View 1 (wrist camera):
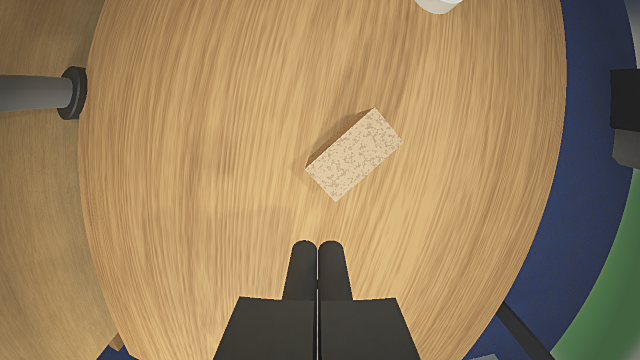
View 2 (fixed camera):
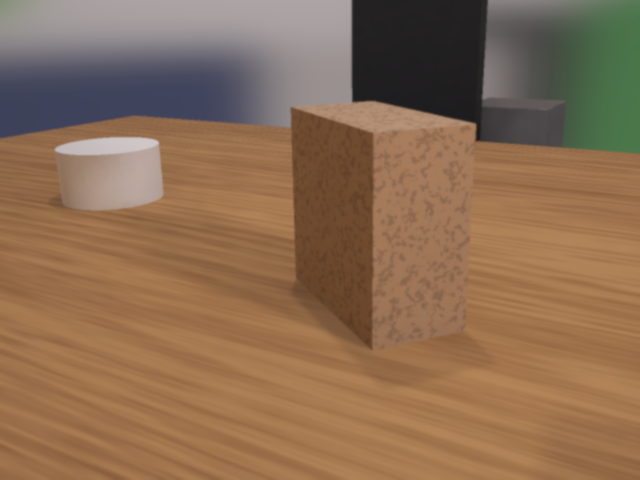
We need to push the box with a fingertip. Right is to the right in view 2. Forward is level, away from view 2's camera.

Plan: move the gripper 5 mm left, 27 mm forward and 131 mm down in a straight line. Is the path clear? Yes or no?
No
